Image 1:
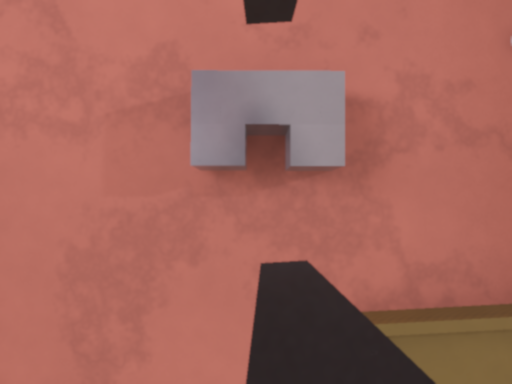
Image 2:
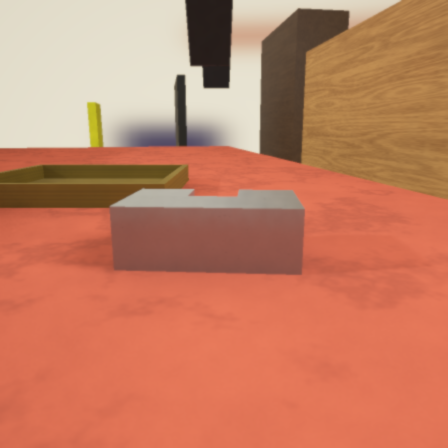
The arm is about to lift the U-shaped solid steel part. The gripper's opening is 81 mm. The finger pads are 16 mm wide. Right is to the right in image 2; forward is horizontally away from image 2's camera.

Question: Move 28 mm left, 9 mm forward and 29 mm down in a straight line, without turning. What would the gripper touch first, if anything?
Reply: Nothing
